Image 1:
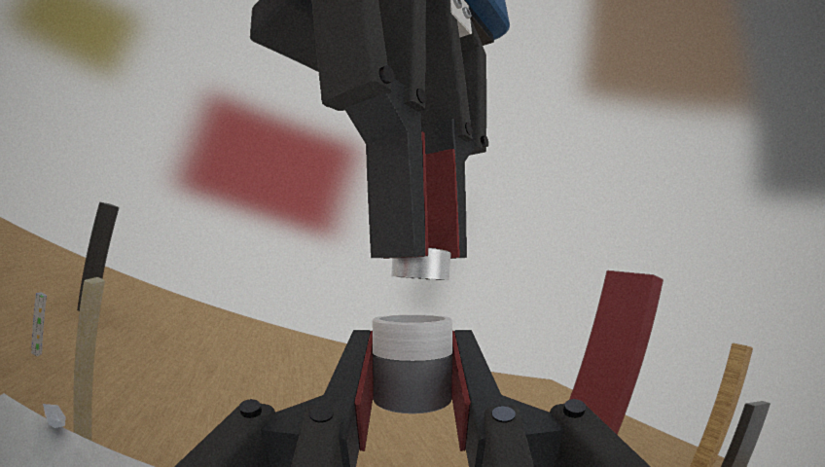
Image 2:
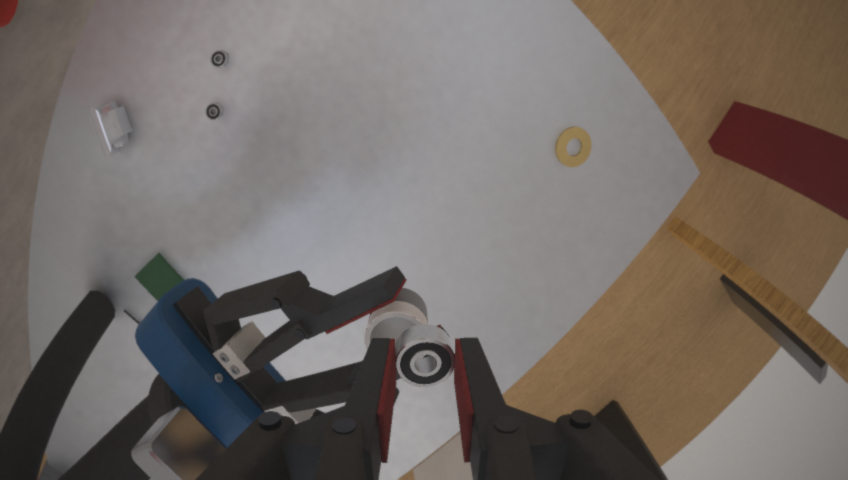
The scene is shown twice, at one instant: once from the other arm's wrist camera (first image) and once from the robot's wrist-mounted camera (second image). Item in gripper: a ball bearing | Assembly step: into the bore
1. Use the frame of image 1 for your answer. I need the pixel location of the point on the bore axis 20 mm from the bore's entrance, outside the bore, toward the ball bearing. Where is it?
(412, 246)
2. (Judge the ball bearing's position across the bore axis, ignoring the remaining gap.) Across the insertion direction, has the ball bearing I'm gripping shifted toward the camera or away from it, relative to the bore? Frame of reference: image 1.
It has shifted away from the camera.
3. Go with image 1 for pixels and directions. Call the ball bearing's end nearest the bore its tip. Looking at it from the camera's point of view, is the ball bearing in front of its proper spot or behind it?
behind
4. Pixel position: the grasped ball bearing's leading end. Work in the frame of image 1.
(420, 278)
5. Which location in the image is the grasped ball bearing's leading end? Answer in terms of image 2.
(423, 348)
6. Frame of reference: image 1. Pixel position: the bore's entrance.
(412, 318)
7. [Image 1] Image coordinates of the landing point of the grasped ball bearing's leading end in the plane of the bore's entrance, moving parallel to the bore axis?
(420, 315)
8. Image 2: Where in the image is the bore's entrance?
(396, 341)
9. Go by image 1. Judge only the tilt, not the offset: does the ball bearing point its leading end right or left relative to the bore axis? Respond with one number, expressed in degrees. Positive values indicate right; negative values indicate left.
-4
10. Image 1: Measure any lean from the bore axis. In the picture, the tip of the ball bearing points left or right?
left
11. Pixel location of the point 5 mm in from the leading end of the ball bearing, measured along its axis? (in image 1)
(421, 262)
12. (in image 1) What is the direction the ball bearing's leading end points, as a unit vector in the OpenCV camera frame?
[-0.07, 0.99, -0.14]
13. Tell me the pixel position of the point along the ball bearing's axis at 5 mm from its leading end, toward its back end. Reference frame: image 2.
(424, 357)
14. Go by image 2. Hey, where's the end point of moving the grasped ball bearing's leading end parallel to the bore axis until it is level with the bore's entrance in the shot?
(422, 332)
